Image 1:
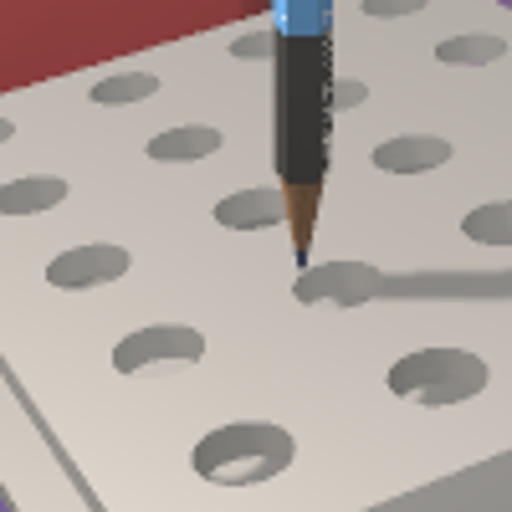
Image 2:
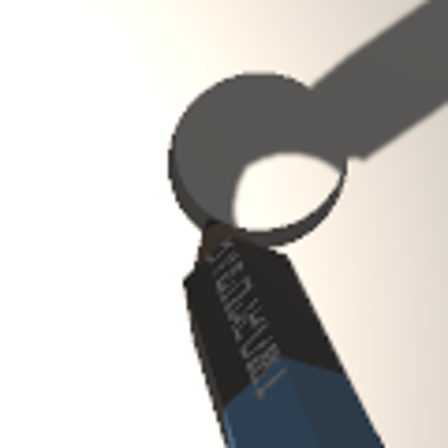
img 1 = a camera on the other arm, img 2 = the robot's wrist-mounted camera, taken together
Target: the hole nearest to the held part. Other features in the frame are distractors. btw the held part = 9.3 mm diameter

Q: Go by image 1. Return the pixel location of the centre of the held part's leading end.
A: (301, 270)
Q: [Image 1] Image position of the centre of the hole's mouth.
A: (338, 284)
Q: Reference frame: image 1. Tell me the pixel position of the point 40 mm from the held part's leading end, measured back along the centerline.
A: (302, 67)
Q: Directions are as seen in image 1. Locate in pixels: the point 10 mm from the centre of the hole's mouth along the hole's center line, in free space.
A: (331, 233)
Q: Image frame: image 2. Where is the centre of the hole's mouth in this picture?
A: (258, 161)
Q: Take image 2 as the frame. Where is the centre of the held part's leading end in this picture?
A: (210, 223)
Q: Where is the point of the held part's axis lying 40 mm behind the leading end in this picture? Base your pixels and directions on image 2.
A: (274, 383)
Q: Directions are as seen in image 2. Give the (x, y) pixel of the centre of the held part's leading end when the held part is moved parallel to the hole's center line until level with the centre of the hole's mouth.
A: (213, 212)
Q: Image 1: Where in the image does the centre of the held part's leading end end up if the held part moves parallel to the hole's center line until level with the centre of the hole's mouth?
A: (304, 289)
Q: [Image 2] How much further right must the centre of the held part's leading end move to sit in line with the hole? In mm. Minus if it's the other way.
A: 3.8
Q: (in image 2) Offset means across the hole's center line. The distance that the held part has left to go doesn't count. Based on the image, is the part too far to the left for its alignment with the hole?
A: Yes
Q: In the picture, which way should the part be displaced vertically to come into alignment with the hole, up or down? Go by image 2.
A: Up
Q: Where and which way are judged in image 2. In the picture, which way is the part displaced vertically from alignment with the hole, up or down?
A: Down
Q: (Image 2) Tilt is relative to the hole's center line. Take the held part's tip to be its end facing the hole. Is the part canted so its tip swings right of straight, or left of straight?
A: Left
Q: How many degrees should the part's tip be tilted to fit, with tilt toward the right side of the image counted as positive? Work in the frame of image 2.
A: 10°
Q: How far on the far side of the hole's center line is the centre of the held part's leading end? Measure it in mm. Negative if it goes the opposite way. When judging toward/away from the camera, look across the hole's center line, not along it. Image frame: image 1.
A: -0.3
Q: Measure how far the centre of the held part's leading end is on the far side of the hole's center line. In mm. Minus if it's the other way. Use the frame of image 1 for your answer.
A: -0.3
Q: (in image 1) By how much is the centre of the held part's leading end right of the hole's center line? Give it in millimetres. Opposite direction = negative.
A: -5.8
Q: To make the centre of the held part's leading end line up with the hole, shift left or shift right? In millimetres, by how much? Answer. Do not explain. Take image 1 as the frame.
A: right, 5.8 mm
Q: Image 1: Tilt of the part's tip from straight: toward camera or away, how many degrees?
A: Away, 7°
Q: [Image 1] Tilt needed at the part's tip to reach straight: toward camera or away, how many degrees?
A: Toward, 7°
